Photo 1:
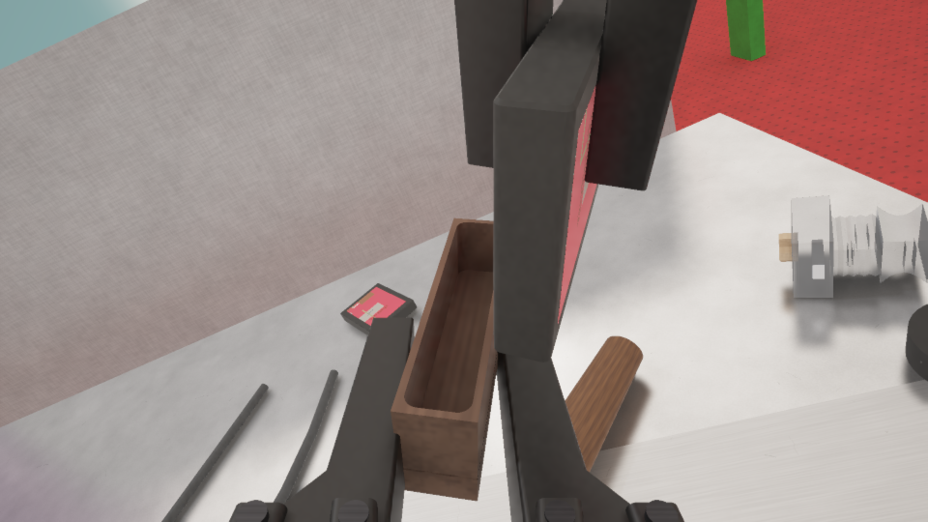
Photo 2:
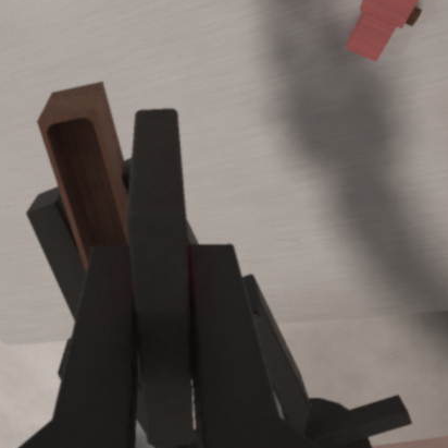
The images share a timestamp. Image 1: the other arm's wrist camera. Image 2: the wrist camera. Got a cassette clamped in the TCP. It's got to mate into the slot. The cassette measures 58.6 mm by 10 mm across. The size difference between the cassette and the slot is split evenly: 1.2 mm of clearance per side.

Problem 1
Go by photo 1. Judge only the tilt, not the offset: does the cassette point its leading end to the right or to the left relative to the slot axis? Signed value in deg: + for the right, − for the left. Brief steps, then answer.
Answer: Leading end at x=554, y=254
30 mm back along its center line: x=567, y=118
If it were straight, that would be at x=569, y=113
The difference has a component of 3.2 px to the left
At about 5.88 px/mm, that's 3.2 / 5.88 = 0.5 mm
Its tail end leans asin(0.5 / 30) = 1° that way, so its leading end points to the right
=> 1
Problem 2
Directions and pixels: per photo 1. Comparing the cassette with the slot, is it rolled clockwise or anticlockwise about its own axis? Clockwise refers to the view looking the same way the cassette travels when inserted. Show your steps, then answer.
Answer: Across its leading end, its midline runs from x=533, y=250 to x=576, y=258
Matched to the slot, that would run from x=533, y=252 to x=576, y=255
So it's rolled about 10° clockwise
=> clockwise
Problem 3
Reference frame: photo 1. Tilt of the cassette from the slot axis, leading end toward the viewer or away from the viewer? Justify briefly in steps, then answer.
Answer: Leading end at x=554, y=254
30 mm back along its center line: x=567, y=118
If it were straight, that would be at x=569, y=113
The difference has a component of 3.9 px toward the viewer
At about 2.23 px/mm, that's 3.9 / 2.23 = 1.7 mm
Its tail end leans asin(1.7 / 30) = 3° that way, so its leading end points away from the viewer
=> away
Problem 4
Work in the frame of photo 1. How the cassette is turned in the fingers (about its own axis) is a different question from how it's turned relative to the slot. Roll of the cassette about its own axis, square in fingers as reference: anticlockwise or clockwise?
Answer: anticlockwise
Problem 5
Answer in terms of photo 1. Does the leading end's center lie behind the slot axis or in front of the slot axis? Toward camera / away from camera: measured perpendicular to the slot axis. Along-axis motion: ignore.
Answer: behind
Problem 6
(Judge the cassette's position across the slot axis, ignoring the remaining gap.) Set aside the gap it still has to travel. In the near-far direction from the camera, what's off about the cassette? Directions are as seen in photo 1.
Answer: It's too far from the camera.
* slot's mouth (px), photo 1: x=463, y=297
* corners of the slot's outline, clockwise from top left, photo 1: x=458, y=221, x=505, y=224, x=470, y=414, x=400, y=405
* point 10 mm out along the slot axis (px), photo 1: x=462, y=260
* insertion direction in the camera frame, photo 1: [0.02, 0.80, 0.60]
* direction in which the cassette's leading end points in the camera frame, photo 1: [0.05, 0.76, 0.64]
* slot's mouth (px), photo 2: x=98, y=223
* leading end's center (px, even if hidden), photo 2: x=162, y=216
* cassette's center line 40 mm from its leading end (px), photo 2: x=164, y=325
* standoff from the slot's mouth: 10.6 mm
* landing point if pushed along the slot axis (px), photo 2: x=161, y=197
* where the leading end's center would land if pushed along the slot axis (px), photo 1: x=550, y=293
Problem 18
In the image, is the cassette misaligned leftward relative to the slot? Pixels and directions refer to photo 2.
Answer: No
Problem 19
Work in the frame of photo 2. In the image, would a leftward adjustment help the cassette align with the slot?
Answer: Yes
